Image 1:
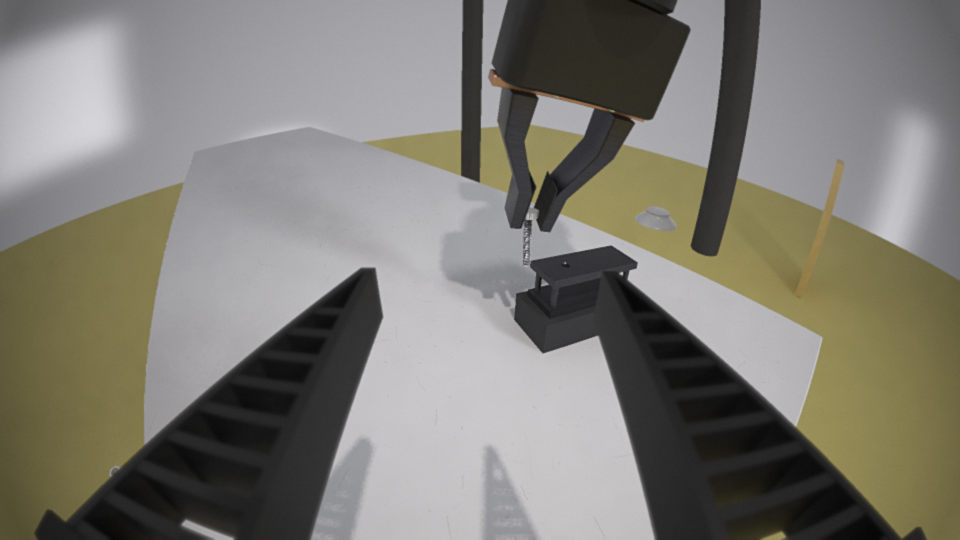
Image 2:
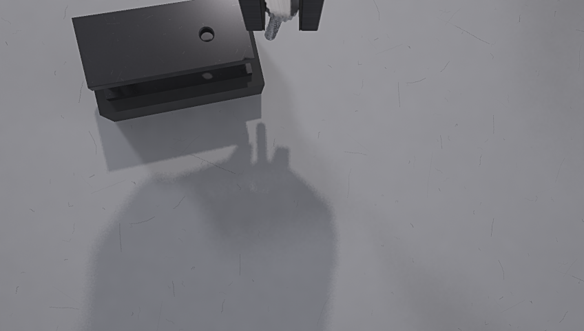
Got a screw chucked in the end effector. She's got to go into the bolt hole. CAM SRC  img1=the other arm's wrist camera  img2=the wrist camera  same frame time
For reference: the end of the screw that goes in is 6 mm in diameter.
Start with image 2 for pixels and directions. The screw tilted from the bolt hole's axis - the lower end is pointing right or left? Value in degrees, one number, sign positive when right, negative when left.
-1
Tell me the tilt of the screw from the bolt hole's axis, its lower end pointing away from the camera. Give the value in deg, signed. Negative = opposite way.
+2
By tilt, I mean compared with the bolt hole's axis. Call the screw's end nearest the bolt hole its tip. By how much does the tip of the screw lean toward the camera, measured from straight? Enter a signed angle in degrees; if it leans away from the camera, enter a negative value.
-2°
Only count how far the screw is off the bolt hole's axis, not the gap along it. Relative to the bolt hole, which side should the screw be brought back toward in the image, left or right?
Left
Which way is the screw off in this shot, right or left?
It's off to the right.
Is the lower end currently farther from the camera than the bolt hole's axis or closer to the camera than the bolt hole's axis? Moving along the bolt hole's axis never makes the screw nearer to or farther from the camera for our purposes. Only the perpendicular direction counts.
farther
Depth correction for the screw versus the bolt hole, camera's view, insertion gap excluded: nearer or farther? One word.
nearer
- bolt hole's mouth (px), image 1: [565, 265]
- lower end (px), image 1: [526, 264]
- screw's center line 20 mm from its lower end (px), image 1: [527, 239]
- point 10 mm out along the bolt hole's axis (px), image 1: [567, 253]
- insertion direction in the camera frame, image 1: [-0.02, 0.88, 0.48]
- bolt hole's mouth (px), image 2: [206, 34]
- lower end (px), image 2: [270, 34]
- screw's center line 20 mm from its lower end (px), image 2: [275, 20]
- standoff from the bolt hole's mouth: 3 mm
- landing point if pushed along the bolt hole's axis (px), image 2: [269, 37]
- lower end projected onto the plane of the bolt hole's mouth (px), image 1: [525, 268]
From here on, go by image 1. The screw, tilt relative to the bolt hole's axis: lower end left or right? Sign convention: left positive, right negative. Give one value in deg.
-2
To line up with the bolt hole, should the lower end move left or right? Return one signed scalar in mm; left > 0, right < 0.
-29
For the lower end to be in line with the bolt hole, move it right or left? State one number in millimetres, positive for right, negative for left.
+29
